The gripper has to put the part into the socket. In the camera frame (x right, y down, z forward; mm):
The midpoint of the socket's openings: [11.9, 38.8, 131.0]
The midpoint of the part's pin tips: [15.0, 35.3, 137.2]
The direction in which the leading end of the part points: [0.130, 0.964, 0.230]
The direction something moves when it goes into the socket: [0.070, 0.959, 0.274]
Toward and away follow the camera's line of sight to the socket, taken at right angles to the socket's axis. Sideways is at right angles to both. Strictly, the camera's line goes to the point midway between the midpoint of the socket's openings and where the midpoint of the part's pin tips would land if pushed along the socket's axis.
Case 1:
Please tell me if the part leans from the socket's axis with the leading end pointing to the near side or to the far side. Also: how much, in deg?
2° to the near side

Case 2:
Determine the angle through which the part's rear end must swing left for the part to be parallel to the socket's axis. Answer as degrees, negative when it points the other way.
-4

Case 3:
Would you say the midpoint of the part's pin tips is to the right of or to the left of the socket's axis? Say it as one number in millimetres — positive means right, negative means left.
3

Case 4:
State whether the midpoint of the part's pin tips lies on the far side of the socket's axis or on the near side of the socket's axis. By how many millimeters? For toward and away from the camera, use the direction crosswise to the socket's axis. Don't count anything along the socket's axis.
7 mm to the far side
